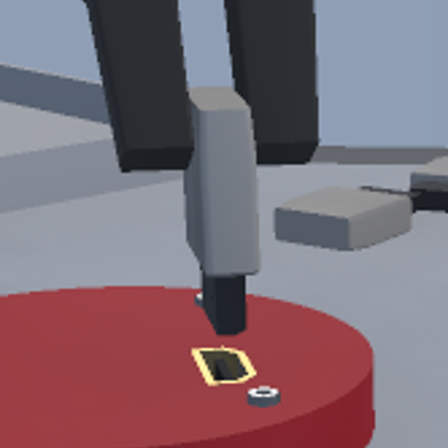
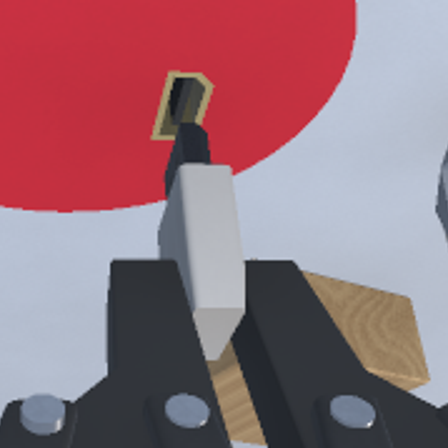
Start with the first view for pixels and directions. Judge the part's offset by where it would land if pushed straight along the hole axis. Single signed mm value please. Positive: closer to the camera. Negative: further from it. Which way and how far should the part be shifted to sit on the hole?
-1.6
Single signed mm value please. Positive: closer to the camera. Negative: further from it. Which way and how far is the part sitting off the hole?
1.6
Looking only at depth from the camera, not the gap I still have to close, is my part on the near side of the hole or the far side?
It's on the near side.
